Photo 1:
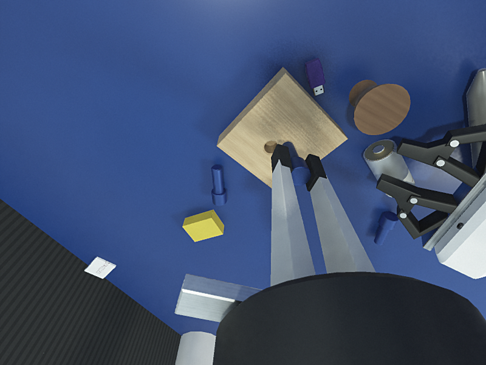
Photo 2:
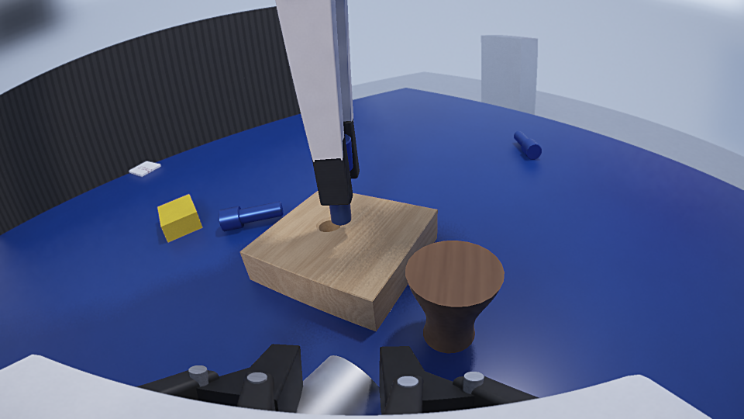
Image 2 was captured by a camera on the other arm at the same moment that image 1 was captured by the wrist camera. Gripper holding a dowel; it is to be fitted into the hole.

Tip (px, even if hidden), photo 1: (287, 146)
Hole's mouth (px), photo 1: (271, 147)
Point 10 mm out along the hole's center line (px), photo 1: (271, 154)
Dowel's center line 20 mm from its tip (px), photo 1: (292, 159)
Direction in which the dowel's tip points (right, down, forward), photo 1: [-0.04, -0.58, 0.82]
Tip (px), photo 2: (341, 220)
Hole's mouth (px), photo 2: (329, 224)
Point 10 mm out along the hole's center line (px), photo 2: (326, 208)
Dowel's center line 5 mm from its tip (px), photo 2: (340, 212)
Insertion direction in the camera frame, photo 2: [0.09, 0.85, 0.51]
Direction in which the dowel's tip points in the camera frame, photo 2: [0.04, 0.82, 0.58]
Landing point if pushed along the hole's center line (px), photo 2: (343, 234)
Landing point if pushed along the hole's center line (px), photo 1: (286, 141)
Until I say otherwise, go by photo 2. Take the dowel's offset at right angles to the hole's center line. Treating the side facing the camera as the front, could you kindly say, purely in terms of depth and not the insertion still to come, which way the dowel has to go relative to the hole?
Toward the back
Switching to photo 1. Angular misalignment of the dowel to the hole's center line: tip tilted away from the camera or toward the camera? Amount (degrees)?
1° away
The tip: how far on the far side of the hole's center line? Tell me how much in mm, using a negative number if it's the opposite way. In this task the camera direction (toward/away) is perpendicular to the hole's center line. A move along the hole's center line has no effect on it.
-3.3
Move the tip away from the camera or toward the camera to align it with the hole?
Away
